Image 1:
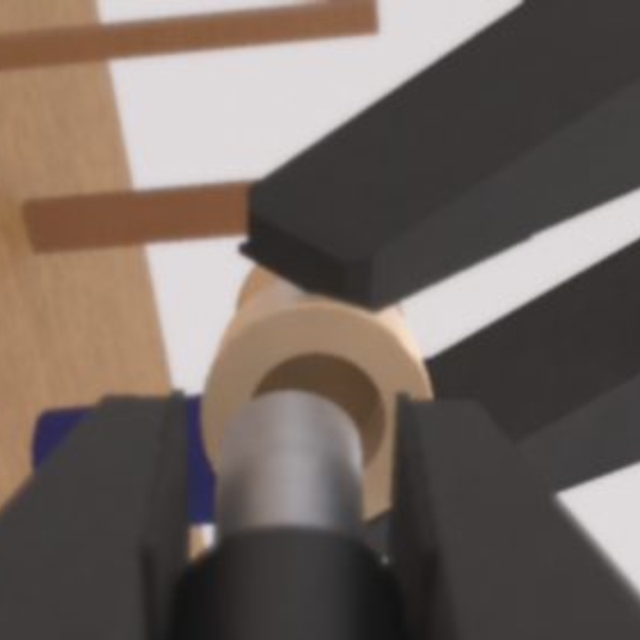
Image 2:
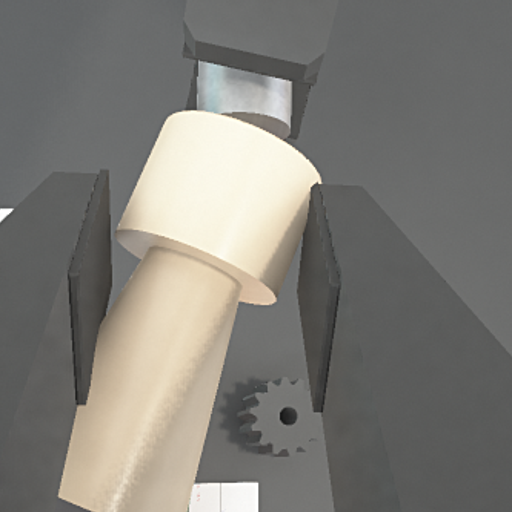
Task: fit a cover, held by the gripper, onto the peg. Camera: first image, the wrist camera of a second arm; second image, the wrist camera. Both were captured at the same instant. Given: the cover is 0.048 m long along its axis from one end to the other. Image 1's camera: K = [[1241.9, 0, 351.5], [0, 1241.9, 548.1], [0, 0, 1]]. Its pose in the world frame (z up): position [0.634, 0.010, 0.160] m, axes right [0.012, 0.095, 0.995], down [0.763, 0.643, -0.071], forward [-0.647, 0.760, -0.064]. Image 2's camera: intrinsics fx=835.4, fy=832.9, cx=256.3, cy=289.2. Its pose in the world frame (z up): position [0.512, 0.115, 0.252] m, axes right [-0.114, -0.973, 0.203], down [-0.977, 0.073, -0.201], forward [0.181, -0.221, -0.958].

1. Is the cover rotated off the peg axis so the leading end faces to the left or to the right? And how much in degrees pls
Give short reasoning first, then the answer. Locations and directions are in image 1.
Leading end at [317, 420]
30 mm back along its center line: [318, 351]
If it were straight, that would be at [314, 263]
The difference has a component of 4.3 px to the right
At about 8.74 px/mm, that's 4.3 / 8.74 = 0.5 mm
Its back end leans asin(0.5 / 30) = 1° that way, so its leading end points to the left
Final answer: left, 1 deg
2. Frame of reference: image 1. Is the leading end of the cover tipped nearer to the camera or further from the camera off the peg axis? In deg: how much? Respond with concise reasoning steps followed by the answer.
Leading end at [317, 420]
30 mm back along its center line: [318, 351]
If it were straight, that would be at [314, 263]
The difference has a component of 79.1 px further from the camera
At about 7.65 px/mm, that's 79.1 / 7.65 = 10.3 mm
Its back end leans asin(10.3 / 30) = 20° that way, so its leading end points nearer to the camera
Final answer: nearer, 20 deg
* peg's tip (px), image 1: [290, 449]
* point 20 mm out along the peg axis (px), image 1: [291, 332]
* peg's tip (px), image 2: [243, 130]
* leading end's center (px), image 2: [243, 155]
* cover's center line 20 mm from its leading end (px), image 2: [185, 292]
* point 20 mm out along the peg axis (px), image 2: [238, 274]
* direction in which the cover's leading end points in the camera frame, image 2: [0.37, -0.91, 0.21]
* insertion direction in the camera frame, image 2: [0.03, -0.98, 0.18]
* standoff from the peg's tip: 4.5 mm
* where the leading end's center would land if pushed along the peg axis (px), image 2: [244, 123]
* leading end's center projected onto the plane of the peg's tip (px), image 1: [317, 449]
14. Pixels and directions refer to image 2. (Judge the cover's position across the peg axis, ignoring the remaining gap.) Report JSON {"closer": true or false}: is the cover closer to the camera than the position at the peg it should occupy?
{"closer": true}
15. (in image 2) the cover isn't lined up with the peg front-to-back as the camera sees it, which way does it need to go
back, away from the camera
